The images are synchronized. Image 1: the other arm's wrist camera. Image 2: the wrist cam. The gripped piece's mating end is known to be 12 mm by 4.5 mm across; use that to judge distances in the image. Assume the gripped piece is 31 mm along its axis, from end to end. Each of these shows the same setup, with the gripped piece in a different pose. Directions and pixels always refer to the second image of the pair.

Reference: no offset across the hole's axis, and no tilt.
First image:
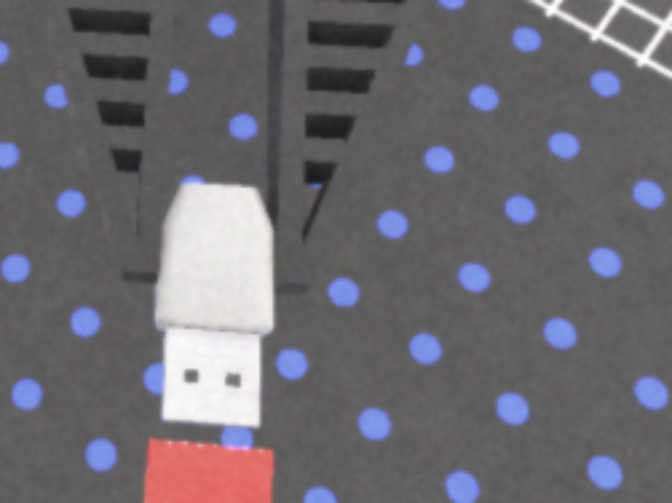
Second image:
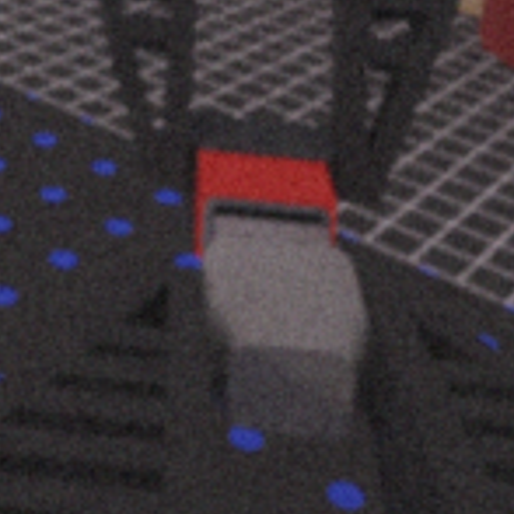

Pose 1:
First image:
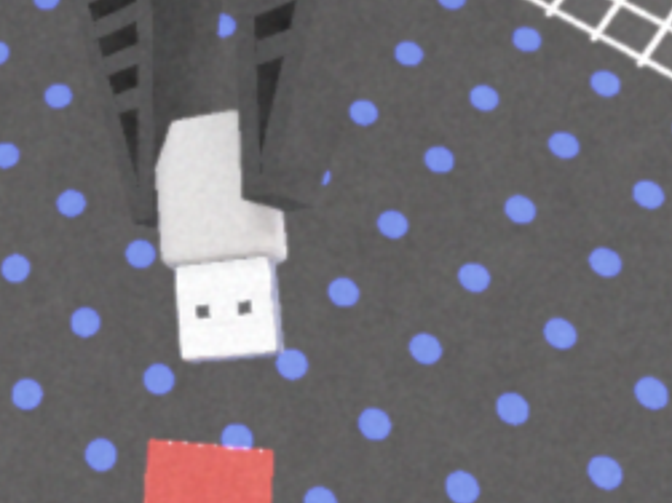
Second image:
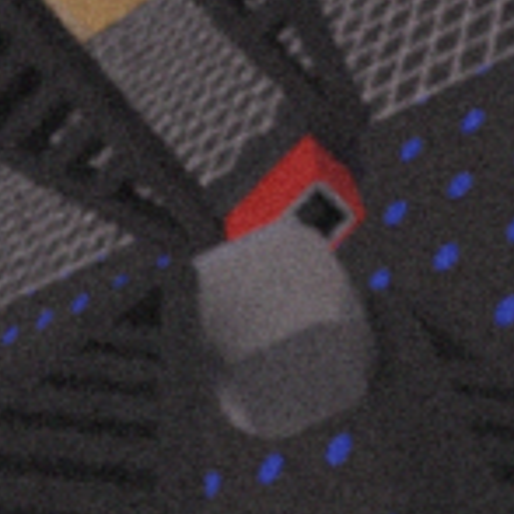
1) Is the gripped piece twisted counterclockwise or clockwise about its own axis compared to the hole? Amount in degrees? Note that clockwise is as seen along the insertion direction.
clockwise, 23°
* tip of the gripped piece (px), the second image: [251, 254]
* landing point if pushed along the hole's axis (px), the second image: [247, 215]

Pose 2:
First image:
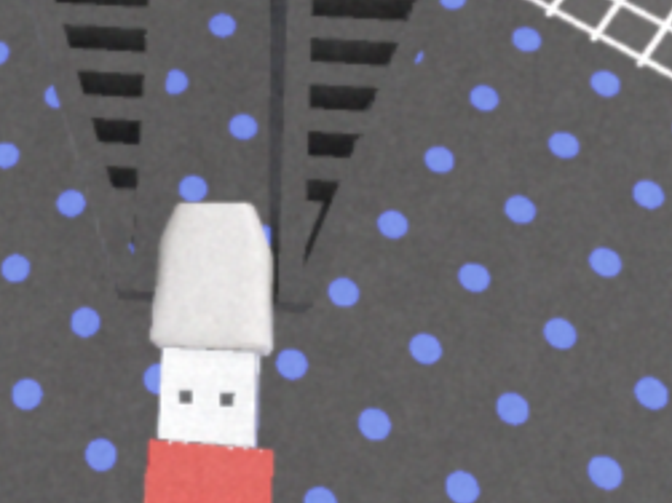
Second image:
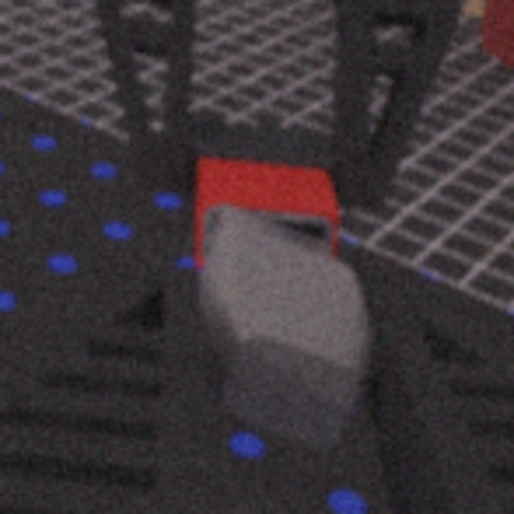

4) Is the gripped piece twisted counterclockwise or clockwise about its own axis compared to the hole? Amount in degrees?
clockwise, 15°
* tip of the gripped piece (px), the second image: [267, 241]
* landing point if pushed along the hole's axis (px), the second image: [267, 240]
